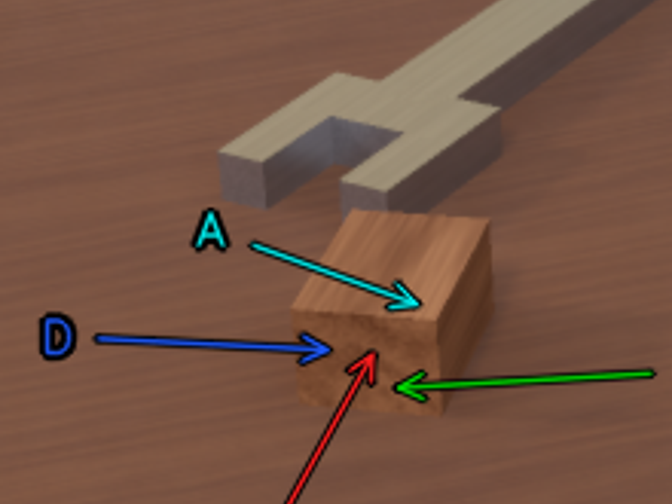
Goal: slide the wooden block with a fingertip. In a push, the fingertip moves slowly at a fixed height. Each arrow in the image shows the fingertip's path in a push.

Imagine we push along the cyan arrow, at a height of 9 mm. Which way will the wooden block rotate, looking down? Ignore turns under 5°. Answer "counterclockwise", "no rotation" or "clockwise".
clockwise
